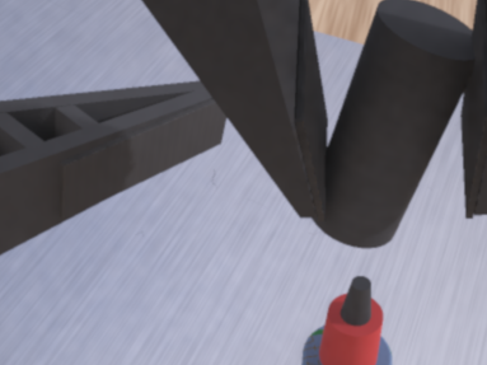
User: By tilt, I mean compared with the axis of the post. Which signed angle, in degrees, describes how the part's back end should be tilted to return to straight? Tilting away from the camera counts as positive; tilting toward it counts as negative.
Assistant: -5.5°

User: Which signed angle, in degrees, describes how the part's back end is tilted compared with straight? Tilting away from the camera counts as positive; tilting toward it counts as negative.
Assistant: +5.5°

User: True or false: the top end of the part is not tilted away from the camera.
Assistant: False

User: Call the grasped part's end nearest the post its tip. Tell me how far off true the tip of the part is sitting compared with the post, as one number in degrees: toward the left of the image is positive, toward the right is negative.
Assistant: 11.2°

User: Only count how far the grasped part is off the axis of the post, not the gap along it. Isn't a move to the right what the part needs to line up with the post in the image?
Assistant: Yes

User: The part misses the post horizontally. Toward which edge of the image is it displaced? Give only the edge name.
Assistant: left

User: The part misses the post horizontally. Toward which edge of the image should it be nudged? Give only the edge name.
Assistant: right
